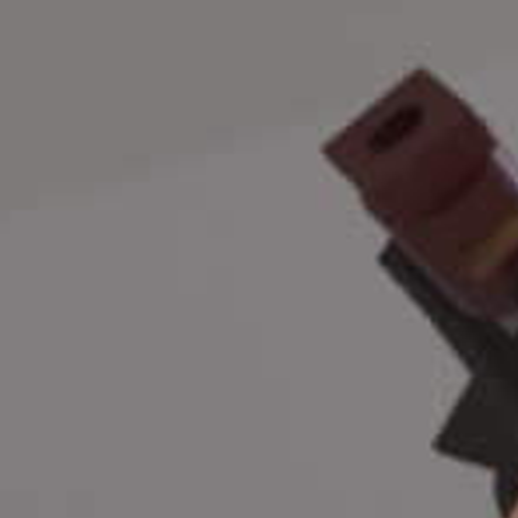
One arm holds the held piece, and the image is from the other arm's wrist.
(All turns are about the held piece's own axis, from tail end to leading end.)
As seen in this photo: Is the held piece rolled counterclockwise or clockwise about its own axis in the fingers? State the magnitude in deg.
22° clockwise
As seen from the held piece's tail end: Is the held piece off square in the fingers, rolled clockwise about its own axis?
no
